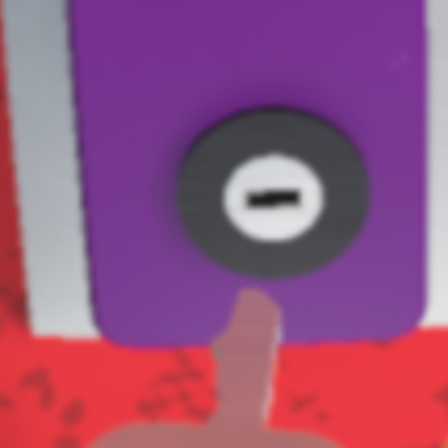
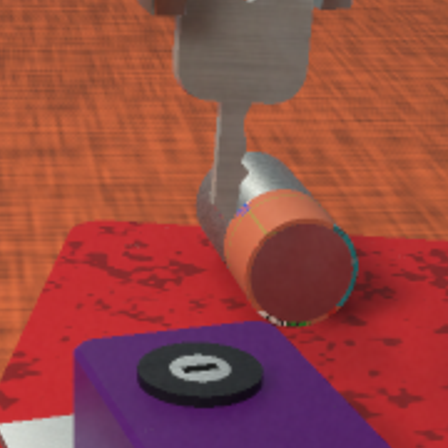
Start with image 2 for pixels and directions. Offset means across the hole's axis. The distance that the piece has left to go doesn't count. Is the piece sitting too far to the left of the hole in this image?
No
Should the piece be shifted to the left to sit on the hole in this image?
Yes
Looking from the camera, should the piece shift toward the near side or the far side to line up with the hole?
Far side
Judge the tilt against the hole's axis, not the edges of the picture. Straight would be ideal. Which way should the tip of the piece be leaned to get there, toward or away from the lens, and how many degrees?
Away from the lens, 11°
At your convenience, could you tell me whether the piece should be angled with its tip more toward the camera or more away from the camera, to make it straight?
Away
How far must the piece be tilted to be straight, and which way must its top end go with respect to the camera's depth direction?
11 degrees, top end toward the camera
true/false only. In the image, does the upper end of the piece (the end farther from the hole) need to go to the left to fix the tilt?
true
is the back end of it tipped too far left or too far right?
right
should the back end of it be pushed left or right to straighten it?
left
